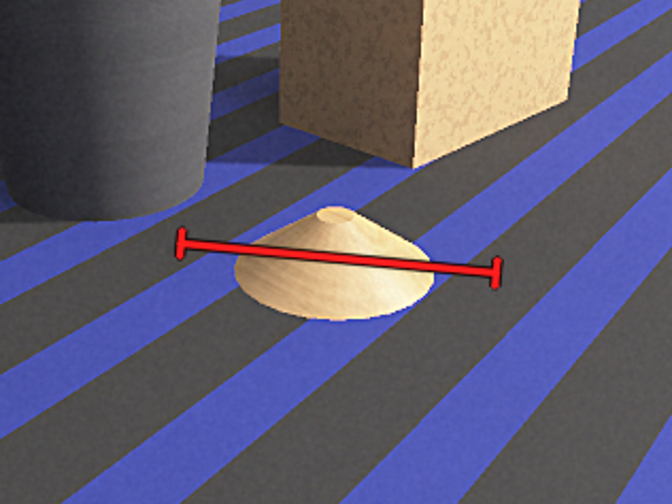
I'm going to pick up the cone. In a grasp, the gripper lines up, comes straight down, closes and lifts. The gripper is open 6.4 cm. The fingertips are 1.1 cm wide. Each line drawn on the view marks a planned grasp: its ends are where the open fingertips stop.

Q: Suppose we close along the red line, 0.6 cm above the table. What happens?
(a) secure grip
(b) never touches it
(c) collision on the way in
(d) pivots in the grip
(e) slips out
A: e
